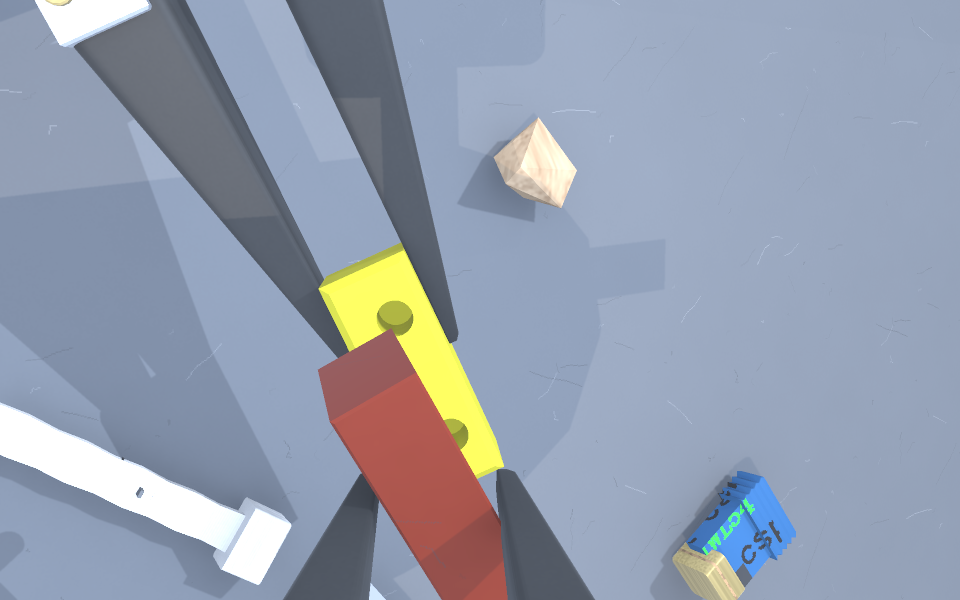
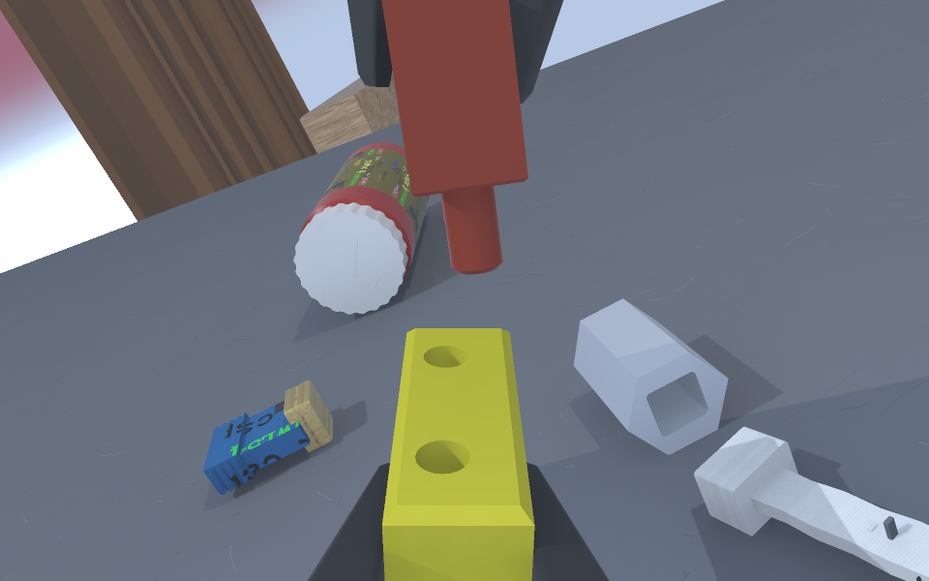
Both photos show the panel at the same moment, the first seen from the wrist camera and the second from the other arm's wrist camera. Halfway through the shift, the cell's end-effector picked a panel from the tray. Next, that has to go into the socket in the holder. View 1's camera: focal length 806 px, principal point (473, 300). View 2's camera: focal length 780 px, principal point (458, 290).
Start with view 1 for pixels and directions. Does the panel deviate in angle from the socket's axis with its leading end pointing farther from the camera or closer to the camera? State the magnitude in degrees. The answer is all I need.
4° closer
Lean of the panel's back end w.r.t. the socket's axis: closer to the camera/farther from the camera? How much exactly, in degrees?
4° farther
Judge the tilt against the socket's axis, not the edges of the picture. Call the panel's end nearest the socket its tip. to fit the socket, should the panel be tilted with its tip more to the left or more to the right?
right
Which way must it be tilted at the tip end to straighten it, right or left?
right
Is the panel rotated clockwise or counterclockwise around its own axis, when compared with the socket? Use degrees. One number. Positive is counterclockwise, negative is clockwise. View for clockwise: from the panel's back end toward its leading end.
+3
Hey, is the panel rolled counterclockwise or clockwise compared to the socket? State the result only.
Counterclockwise
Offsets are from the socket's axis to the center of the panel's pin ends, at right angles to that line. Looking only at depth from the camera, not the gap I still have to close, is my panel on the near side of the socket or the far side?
It's on the far side.
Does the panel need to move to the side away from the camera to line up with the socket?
No
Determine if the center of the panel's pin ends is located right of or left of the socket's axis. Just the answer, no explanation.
Left
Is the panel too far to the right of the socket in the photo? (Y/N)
N
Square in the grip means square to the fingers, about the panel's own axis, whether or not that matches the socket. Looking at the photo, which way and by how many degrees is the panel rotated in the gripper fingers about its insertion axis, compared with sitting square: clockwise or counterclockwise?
counterclockwise, 27°
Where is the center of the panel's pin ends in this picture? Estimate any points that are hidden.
(406, 430)
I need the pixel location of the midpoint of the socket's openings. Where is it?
(423, 378)
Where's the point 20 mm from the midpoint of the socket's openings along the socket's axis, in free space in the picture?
(425, 409)
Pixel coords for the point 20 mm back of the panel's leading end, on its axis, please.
(430, 483)
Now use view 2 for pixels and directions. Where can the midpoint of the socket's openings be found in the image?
(444, 401)
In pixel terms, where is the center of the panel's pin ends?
(470, 243)
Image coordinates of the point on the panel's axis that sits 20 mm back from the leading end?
(451, 95)
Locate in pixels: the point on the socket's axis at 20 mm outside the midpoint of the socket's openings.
(443, 280)
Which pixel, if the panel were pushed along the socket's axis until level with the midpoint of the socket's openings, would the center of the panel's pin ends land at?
(469, 399)
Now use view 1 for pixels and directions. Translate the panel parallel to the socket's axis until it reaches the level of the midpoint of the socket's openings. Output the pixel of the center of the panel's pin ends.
(407, 387)
